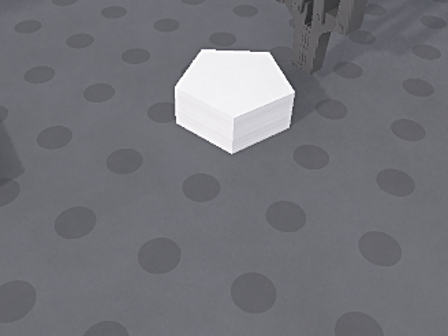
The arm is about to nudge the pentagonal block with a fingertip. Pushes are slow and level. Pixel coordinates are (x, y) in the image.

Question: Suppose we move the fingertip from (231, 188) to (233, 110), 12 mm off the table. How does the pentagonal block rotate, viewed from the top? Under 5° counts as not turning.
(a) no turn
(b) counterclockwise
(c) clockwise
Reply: a
